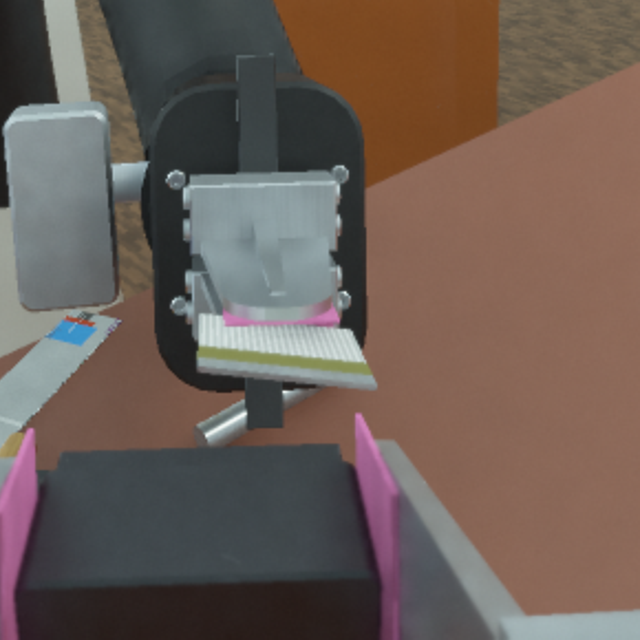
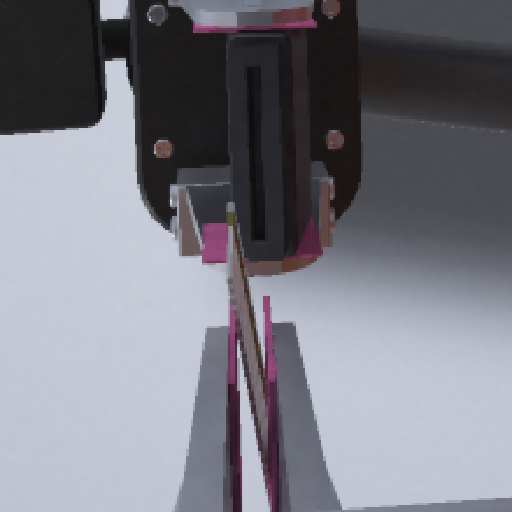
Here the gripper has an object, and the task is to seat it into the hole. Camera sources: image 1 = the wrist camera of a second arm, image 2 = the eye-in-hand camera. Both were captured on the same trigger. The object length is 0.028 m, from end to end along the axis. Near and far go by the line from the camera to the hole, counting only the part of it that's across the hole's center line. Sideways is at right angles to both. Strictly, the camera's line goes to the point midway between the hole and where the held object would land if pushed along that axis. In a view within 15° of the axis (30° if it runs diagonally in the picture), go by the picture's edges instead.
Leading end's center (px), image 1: (287, 378)
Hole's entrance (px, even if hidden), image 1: (200, 475)
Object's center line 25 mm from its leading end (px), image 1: (276, 328)
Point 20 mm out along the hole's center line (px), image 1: (202, 387)
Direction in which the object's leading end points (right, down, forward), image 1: [0.02, 0.08, -1.00]
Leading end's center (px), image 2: (248, 300)
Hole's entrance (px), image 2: (256, 155)
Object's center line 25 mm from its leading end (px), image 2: (251, 385)
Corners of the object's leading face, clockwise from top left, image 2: (227, 205), (234, 203), (269, 393), (262, 395)
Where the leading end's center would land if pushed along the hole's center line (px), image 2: (280, 233)
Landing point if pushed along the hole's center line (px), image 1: (303, 495)
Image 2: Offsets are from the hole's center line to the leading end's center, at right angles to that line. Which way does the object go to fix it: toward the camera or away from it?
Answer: Toward the camera, 10 mm.
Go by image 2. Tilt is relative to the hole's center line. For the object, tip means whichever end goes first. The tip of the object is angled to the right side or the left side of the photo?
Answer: It is angled to the left side.
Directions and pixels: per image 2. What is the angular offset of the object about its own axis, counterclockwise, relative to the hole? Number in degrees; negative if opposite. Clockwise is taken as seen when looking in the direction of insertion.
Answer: 8
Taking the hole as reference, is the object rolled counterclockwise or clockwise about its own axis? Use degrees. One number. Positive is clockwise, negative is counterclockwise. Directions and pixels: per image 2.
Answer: -8
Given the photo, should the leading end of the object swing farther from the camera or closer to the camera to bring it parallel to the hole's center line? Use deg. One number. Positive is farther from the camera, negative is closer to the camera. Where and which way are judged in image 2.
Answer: -7
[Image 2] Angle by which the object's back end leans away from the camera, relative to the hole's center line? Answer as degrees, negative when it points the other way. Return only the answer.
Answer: -7
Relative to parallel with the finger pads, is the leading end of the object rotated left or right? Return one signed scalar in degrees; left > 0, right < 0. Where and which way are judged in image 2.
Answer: 0
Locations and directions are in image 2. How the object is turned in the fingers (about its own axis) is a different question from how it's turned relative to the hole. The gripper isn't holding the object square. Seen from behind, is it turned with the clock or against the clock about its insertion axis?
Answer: It's turned against the clock.
